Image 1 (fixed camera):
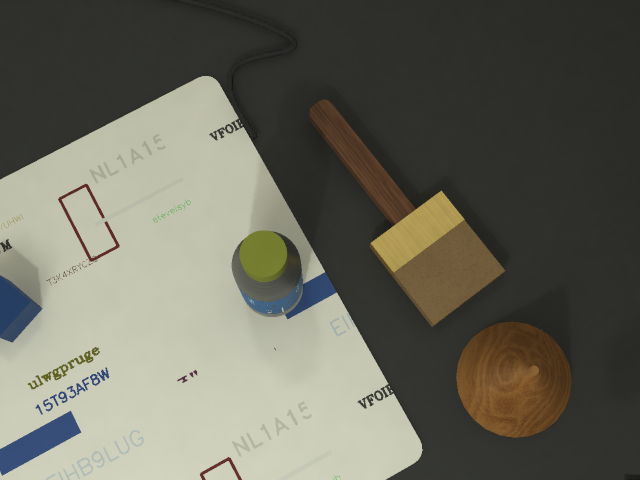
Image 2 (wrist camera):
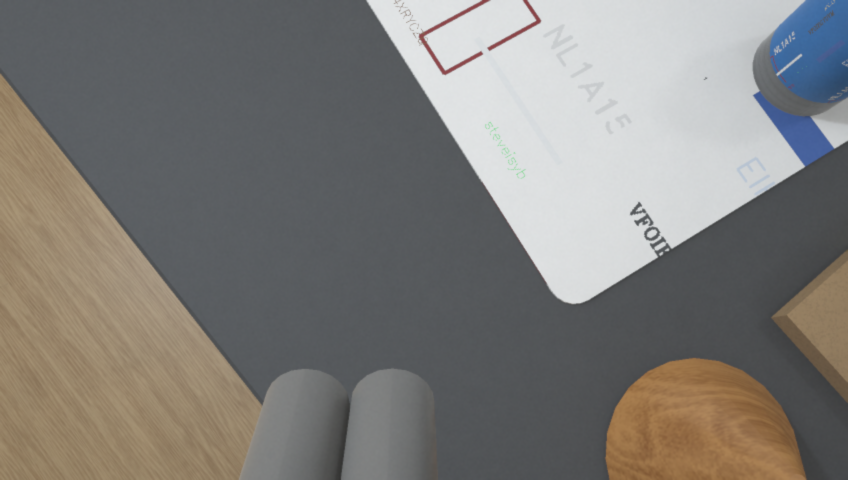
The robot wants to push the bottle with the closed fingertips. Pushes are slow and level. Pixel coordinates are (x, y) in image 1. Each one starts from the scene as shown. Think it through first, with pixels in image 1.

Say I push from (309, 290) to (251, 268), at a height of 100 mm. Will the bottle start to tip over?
Center of mass: (268, 273)
The push is 100 mm up, and the edge of the base is 21 mm past the center of mass.
Tipping takes table friction over about 0.2, and most tables have more.
Answer: Yes.

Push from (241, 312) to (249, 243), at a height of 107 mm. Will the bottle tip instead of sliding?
Center of mass: (268, 273)
The push is 107 mm up, and the edge of the base is 21 mm past the center of mass.
Tipping takes table friction over about 0.2, and most tables have more.
Answer: Yes.

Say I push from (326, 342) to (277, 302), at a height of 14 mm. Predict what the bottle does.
Center of mass: (268, 273)
The push is 14 mm up, and the edge of the base is 21 mm past the center of mass.
Tipping takes table friction over about 1.5, and most tables have less.
Answer: It slides along, and stays upright.

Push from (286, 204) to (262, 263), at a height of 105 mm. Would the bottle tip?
Center of mass: (268, 273)
The push is 105 mm up, and the edge of the base is 21 mm past the center of mass.
Tipping takes table friction over about 0.2, and most tables have more.
Answer: Yes.
